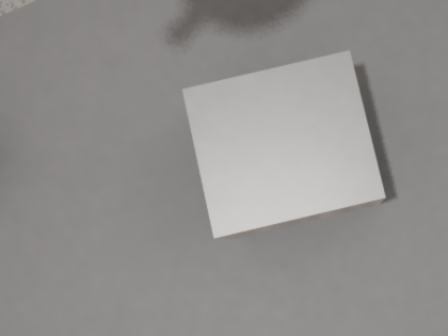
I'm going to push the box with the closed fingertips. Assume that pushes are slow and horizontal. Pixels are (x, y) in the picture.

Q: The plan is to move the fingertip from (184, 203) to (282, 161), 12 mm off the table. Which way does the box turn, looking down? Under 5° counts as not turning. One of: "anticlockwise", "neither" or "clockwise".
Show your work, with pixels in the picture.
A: In the picture, it goes mostly right.
The center of mass is at (288, 151). Projected to the push's height, it's at (291, 156).
The push's line passes through the center of mass.
Pushing right, through the center of mass, slides it with almost no turn.
Answer: neither
